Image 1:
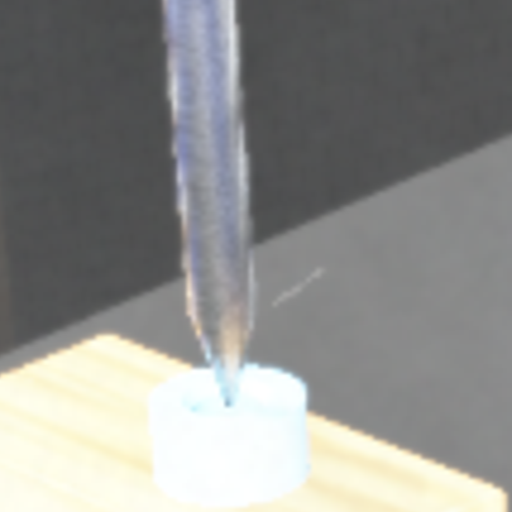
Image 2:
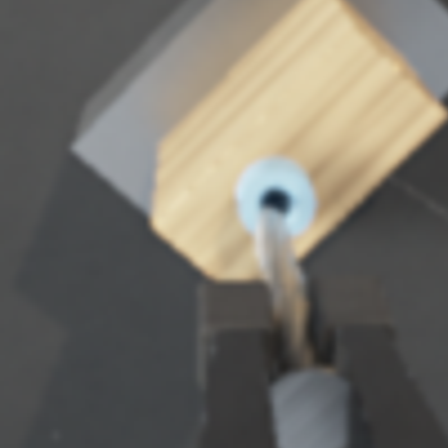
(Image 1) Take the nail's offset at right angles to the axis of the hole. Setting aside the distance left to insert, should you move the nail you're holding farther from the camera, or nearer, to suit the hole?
Farther

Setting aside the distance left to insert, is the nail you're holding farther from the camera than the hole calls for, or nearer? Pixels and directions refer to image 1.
Nearer

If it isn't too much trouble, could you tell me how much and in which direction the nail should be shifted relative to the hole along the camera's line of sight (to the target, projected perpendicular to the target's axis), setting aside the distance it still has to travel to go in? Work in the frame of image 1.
1.9 mm away from the camera
